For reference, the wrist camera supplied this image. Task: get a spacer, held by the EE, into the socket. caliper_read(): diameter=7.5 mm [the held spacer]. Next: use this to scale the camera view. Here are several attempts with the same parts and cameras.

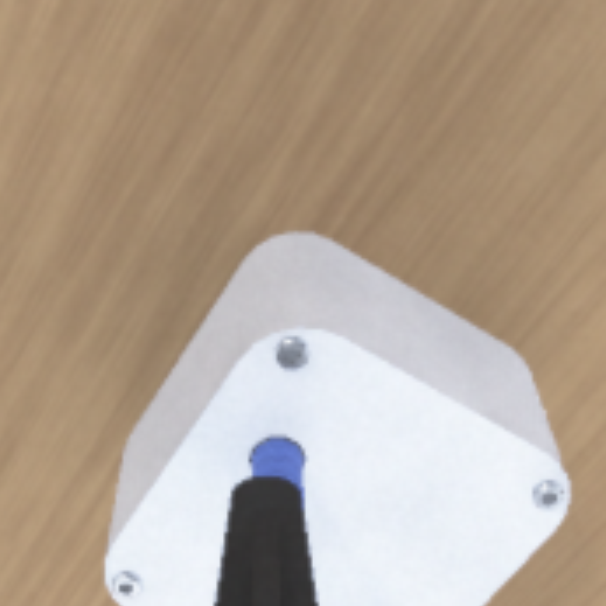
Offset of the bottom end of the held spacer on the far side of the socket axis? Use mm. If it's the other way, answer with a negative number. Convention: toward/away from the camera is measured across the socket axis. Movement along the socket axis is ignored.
0.0

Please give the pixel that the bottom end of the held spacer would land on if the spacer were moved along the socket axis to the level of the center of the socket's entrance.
(277, 459)

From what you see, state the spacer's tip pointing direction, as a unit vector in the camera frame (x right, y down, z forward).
[0.00, -0.60, 0.80]

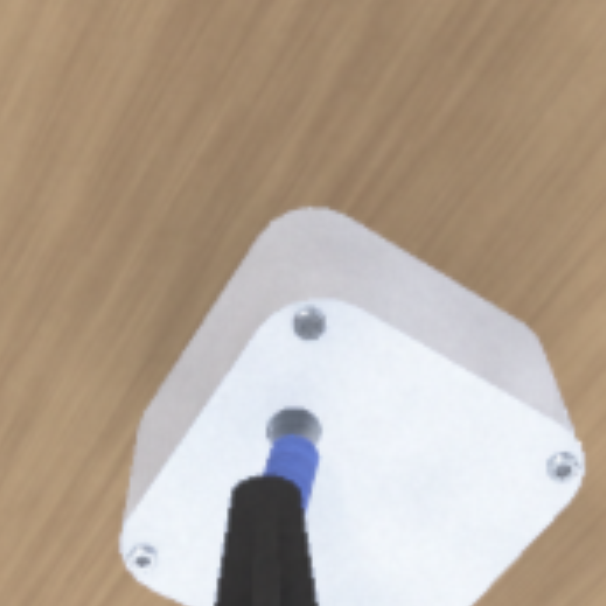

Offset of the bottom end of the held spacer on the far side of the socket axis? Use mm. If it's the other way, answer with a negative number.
1.3

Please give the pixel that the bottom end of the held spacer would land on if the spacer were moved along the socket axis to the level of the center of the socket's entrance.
(294, 438)

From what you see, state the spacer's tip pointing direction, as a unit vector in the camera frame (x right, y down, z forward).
[0.19, -0.66, 0.73]

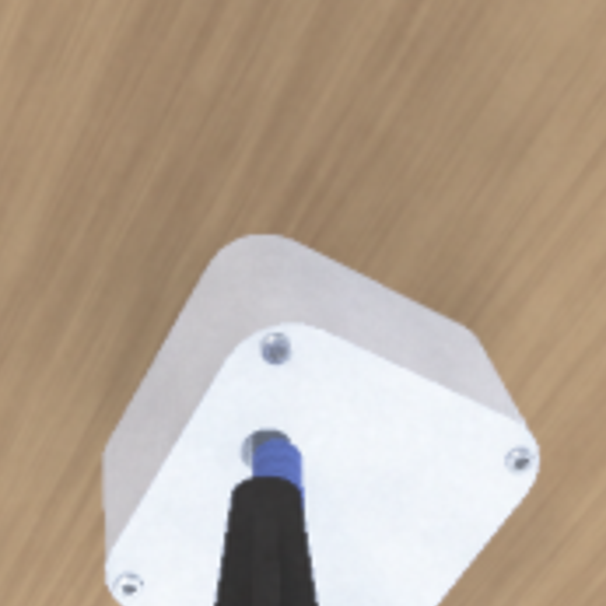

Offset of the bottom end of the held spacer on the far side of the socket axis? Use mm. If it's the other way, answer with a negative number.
-3.9

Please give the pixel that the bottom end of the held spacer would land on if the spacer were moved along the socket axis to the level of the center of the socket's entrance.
(269, 428)

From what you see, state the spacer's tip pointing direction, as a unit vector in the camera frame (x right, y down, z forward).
[0.00, -0.60, 0.80]

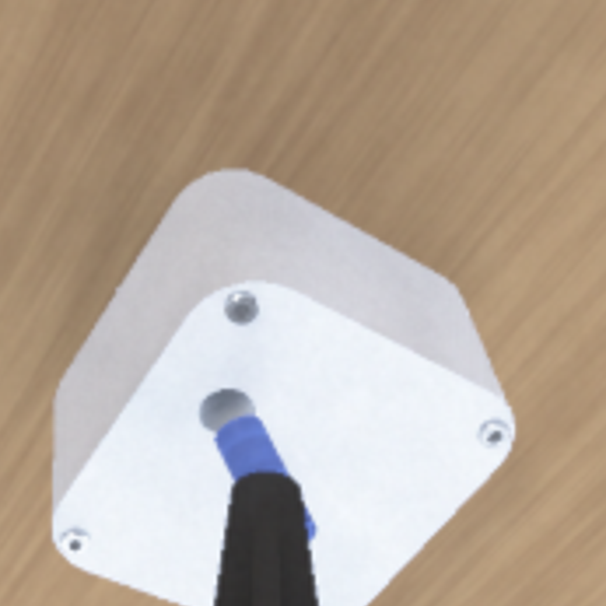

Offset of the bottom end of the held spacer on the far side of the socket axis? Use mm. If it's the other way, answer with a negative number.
0.4

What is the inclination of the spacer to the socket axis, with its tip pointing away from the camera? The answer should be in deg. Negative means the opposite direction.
-20

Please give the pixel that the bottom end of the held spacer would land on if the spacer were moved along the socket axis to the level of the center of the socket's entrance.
(235, 413)

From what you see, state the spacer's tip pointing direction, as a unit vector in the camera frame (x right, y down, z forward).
[-0.40, -0.81, 0.43]

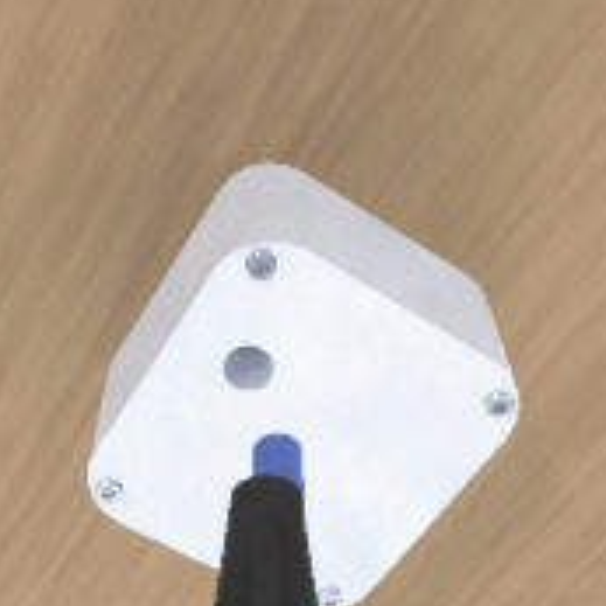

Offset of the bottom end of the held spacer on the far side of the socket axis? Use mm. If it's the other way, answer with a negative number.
2.1

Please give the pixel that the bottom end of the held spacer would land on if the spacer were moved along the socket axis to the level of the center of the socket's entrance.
(275, 380)

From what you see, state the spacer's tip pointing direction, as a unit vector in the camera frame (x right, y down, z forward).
[0.00, -0.68, 0.74]

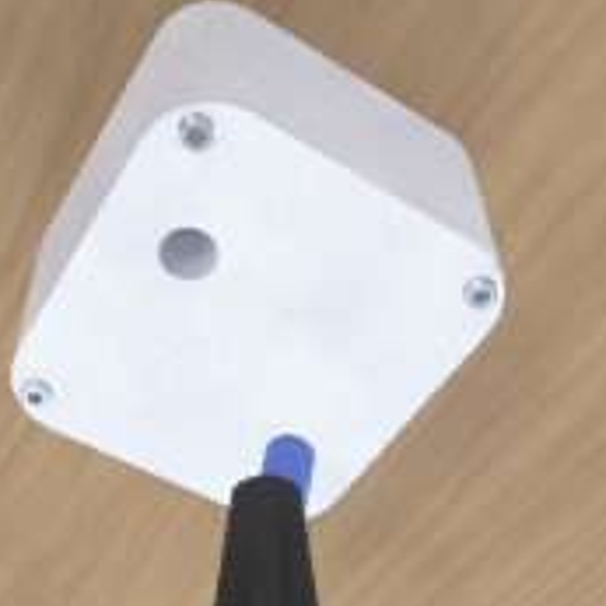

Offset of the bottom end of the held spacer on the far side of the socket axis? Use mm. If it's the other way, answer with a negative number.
27.0

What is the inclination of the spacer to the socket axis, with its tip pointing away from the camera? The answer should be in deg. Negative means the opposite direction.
2

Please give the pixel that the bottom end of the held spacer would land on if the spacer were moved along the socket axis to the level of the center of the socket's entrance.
(288, 408)

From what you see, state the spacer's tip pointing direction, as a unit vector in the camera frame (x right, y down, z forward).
[0.13, -0.66, 0.73]

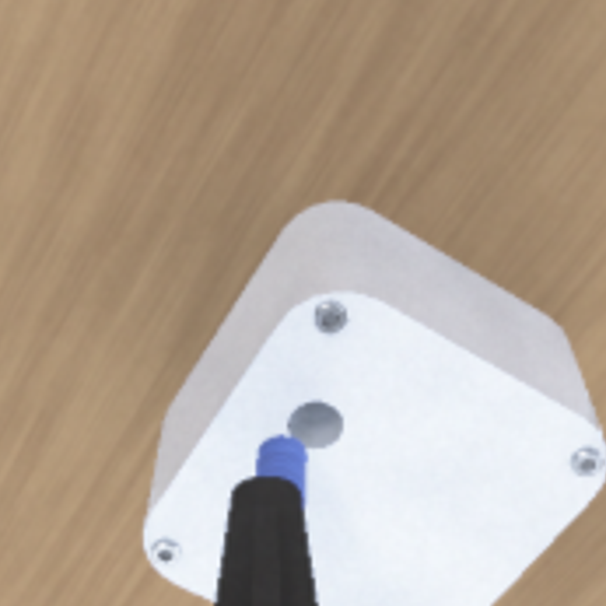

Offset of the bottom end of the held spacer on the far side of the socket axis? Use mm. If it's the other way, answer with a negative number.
2.4

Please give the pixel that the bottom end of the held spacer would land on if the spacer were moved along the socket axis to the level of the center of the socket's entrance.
(282, 439)

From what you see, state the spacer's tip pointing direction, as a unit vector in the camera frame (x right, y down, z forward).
[0.05, -0.65, 0.76]

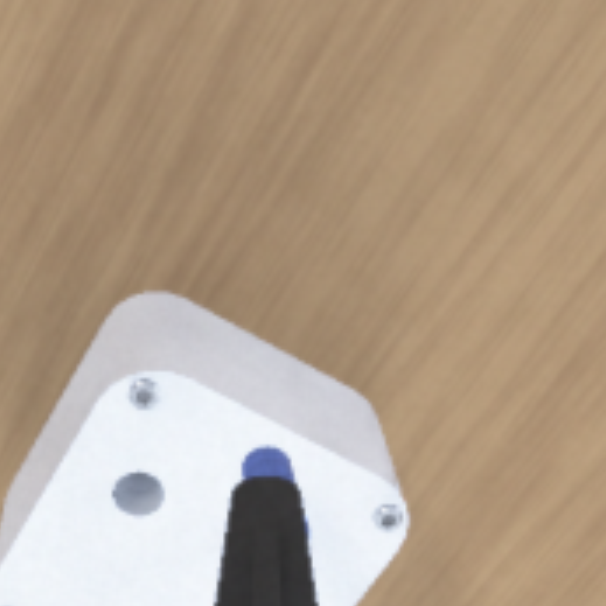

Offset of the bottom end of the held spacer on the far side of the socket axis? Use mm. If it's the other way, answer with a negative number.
-11.0

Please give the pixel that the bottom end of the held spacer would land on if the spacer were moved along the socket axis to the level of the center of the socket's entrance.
(260, 428)

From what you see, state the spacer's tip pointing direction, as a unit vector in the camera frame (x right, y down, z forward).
[-0.12, -0.53, 0.84]
